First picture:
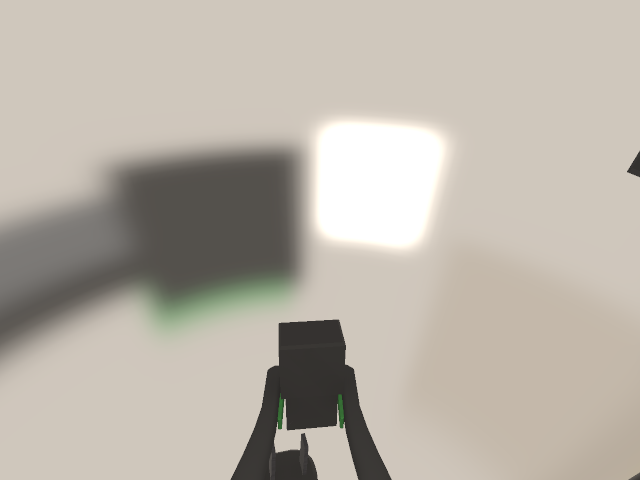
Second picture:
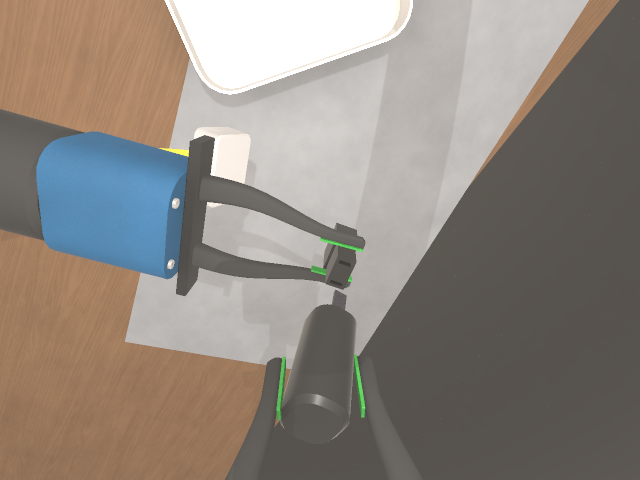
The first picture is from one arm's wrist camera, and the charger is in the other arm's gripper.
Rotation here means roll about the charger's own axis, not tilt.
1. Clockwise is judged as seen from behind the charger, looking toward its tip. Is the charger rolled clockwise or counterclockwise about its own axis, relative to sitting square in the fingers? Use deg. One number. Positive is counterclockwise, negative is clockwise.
-30
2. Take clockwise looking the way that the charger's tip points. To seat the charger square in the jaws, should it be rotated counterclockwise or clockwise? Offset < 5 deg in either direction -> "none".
Counterclockwise
